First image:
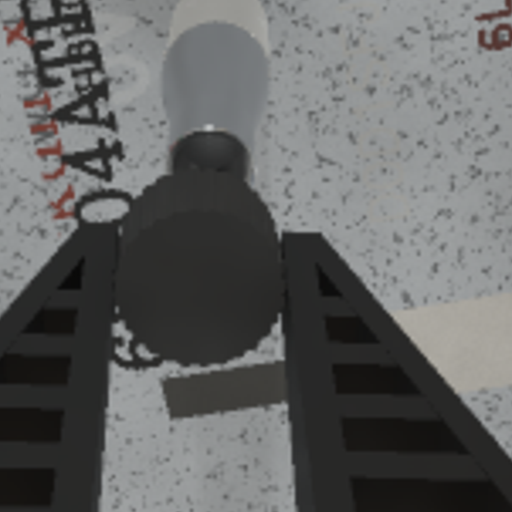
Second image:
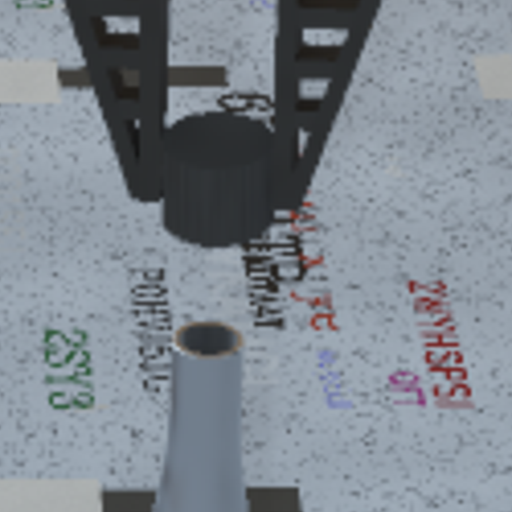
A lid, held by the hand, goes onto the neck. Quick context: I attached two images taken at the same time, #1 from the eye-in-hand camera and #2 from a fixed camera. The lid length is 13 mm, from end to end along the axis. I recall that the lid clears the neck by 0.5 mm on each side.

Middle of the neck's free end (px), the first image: [209, 171]
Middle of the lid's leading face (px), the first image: [198, 242]
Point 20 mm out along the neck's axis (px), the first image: [205, 233]
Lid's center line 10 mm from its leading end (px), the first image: [199, 277]
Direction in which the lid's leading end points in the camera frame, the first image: [0.00, -0.36, 0.93]
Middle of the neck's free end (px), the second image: [208, 339]
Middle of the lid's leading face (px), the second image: [218, 218]
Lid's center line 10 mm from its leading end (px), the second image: [217, 159]
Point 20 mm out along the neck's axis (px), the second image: [212, 223]
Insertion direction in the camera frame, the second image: [-0.01, 0.81, 0.58]
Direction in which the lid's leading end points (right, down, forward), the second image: [0.04, 0.79, 0.61]
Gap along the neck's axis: 20.5 mm
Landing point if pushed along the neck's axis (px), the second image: [213, 336]
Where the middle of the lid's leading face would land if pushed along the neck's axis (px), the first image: [203, 177]
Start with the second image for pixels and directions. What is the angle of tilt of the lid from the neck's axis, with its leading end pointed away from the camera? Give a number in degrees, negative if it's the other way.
1.8
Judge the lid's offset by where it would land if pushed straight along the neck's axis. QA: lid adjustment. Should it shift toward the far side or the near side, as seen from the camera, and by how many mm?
Near side, 0.7 mm
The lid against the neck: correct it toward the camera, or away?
toward the camera
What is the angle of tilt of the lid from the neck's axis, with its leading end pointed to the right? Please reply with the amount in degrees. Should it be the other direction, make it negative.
2.6
